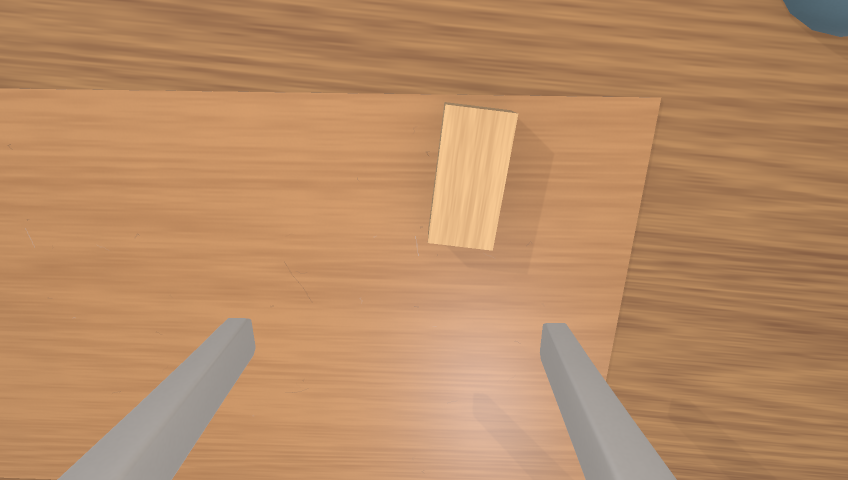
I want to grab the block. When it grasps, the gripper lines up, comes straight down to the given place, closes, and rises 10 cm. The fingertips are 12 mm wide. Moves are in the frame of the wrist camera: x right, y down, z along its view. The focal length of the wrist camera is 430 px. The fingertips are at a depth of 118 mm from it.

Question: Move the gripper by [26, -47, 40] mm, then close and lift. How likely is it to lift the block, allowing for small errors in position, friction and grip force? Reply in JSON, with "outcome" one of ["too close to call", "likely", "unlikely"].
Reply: {"outcome": "too close to call"}

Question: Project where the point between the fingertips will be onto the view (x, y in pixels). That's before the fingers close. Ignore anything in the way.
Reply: [473, 182]

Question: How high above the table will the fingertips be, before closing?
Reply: 17 mm
